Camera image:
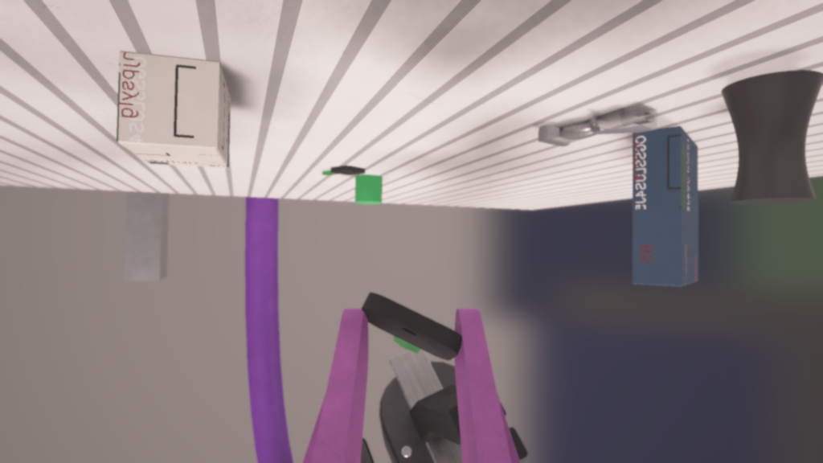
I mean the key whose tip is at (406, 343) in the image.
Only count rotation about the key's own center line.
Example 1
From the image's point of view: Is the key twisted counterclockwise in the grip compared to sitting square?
no

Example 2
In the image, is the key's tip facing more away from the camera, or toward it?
away

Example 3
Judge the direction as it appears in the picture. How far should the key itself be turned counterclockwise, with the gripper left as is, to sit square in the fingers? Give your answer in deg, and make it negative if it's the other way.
25.5
